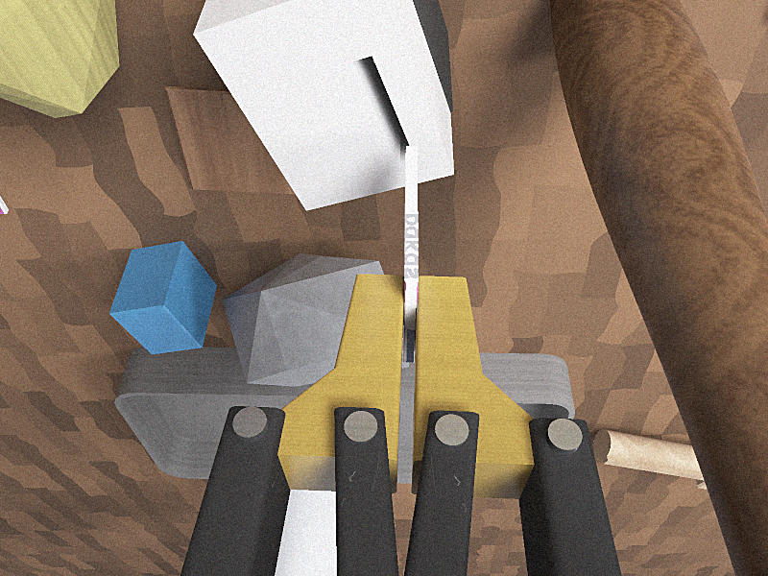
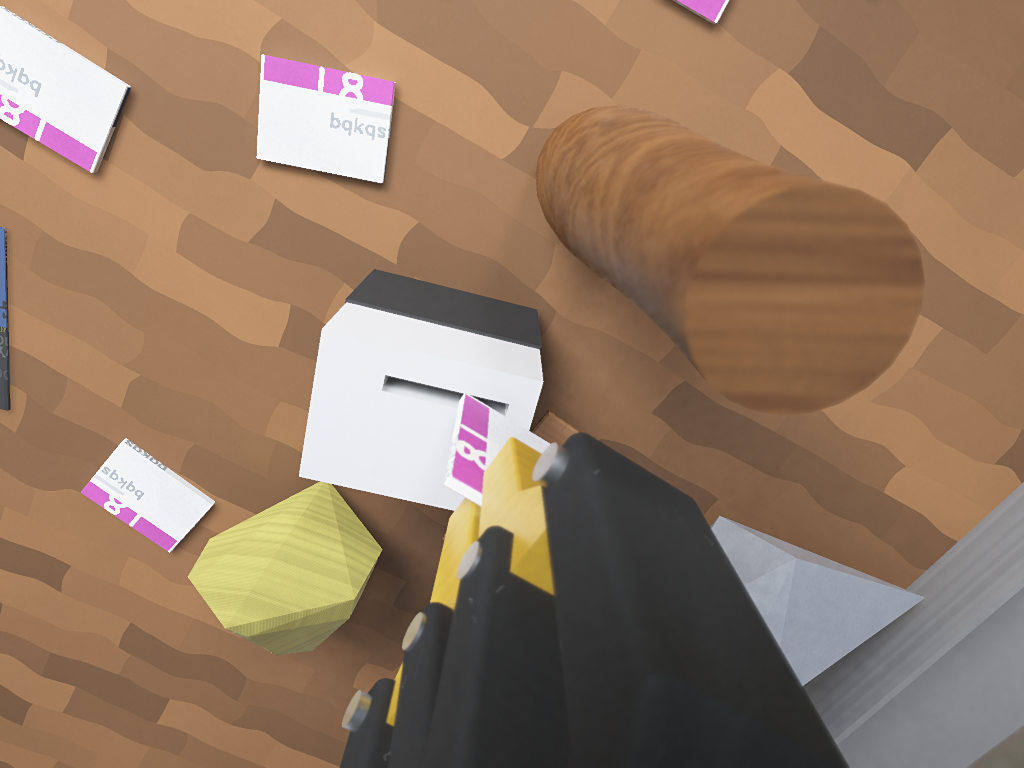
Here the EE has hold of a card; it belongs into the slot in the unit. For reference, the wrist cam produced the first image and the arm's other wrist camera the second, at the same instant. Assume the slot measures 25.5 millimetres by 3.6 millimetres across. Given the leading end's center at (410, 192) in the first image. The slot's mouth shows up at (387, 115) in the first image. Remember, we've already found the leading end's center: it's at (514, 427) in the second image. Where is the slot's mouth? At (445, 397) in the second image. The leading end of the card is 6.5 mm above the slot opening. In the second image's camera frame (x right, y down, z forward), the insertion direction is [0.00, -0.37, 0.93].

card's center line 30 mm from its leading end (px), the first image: (410, 316)
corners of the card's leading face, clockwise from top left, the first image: (405, 145), (417, 145), (414, 233), (404, 233)
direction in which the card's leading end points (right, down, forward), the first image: [0.02, -0.79, 0.61]
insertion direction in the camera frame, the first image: [0.02, -0.79, 0.62]
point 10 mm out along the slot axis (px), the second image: (440, 418)
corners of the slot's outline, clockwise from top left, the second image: (385, 374), (509, 404), (504, 419), (381, 390)
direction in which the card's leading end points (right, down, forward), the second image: [0.00, -0.37, 0.93]
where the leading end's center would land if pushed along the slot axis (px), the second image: (514, 414)
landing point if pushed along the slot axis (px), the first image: (410, 170)
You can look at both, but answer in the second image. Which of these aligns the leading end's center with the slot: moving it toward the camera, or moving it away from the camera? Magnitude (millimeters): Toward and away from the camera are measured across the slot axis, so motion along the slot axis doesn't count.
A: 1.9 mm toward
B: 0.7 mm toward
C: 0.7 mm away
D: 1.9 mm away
A
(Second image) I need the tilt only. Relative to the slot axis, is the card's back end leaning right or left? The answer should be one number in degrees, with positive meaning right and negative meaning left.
0.2
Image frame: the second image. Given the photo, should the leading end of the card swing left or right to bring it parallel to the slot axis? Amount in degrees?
right, 0.2°
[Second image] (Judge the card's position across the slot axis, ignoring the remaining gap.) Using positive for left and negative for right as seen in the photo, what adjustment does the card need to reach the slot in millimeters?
+14.2 mm
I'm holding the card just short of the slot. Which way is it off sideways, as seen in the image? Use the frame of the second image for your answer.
Right.
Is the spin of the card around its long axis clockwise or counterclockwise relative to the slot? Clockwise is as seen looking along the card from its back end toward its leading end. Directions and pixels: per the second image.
clockwise
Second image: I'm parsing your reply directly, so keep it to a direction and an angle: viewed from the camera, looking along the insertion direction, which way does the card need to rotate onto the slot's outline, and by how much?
counterclockwise 19.3°
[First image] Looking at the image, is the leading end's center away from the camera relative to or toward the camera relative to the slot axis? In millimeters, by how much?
away, 13.6 mm
